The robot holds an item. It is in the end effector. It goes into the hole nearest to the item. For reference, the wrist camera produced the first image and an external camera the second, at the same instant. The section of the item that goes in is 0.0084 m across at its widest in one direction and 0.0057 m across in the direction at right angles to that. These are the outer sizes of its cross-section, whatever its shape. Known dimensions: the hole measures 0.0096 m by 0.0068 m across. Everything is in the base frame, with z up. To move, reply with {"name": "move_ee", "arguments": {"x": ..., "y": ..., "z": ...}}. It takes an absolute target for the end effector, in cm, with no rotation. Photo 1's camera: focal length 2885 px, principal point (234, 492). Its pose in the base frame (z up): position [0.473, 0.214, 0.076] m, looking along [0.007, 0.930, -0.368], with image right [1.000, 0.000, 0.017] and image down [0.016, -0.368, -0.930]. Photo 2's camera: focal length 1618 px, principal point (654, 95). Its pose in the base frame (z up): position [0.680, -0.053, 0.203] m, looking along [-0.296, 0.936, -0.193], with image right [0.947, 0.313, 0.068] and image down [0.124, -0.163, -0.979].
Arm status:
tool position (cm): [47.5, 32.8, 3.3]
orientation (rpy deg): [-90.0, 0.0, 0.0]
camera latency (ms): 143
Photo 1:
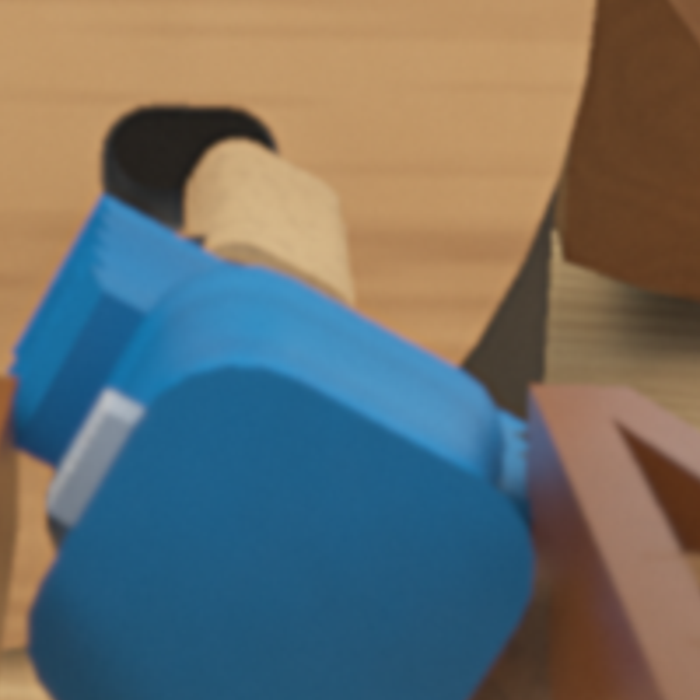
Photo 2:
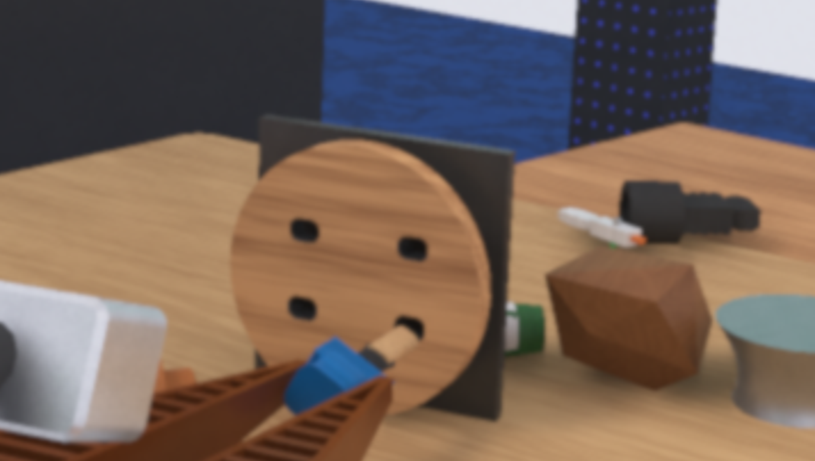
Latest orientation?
[-90.0, 0.0, 0.0]
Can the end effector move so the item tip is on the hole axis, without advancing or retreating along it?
{"name": "move_ee", "arguments": {"x": 47.1, "y": 32.8, "z": 3.2}}
